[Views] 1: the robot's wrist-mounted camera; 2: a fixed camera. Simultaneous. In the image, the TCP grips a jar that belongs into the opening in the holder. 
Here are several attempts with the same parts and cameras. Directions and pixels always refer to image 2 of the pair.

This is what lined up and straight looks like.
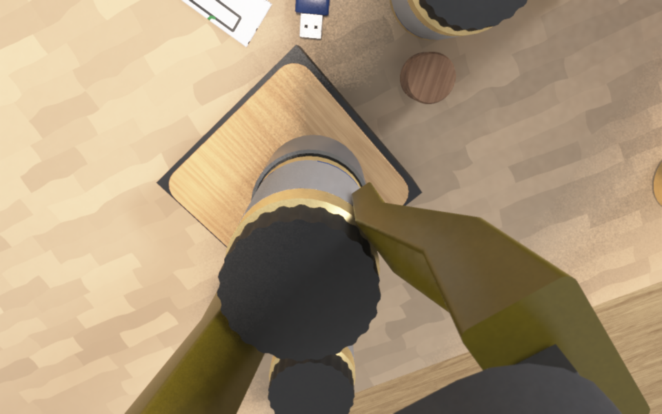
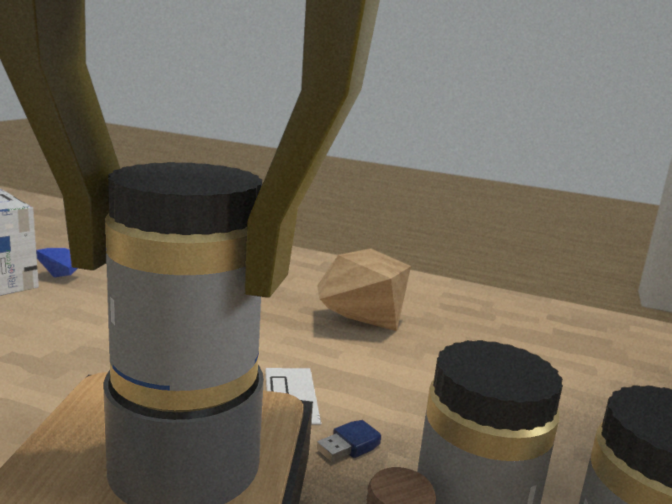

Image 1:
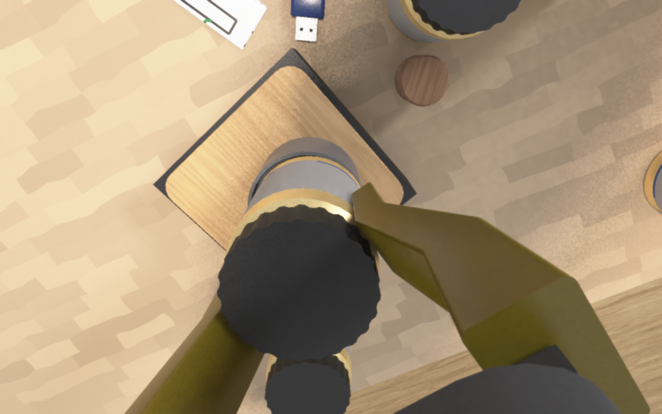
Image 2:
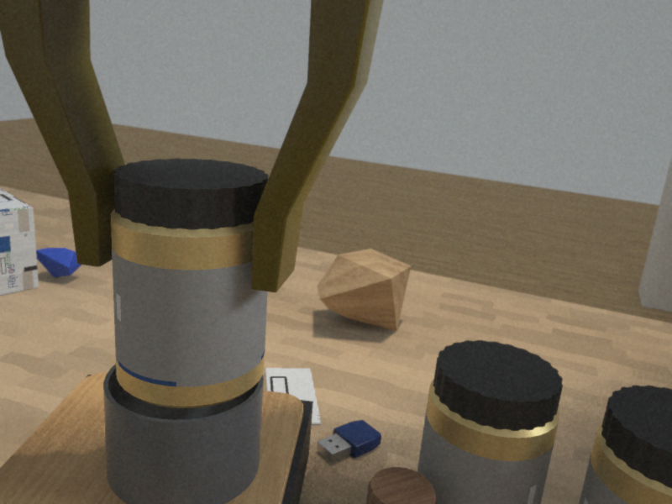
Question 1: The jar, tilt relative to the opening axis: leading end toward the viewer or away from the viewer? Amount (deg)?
0°
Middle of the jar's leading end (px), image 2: (192, 371)
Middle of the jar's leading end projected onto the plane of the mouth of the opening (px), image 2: (191, 378)

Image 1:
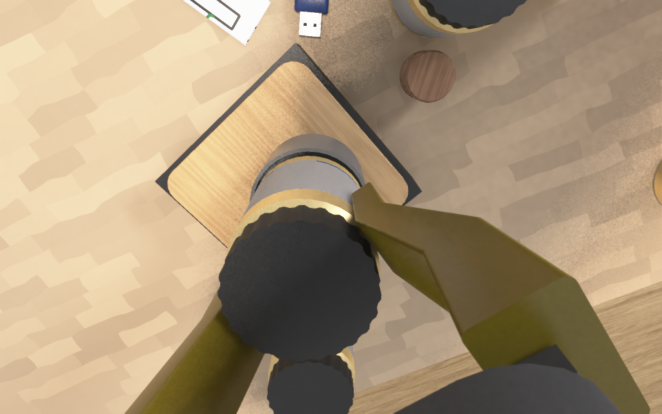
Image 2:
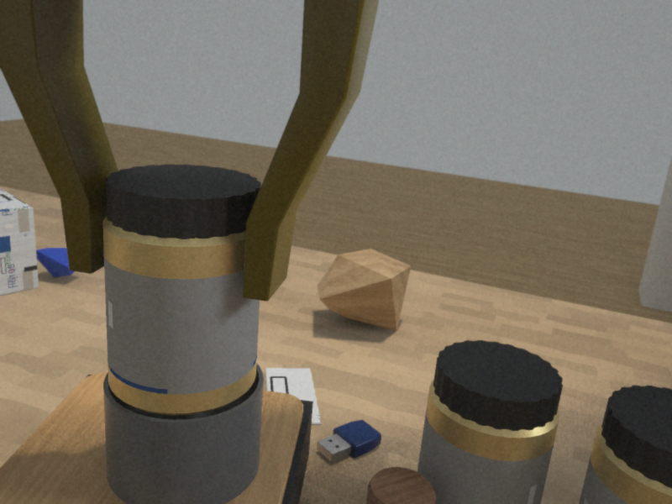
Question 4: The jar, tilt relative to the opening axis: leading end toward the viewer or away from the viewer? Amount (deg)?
0°
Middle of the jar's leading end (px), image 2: (184, 377)
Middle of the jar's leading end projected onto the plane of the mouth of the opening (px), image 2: (184, 378)
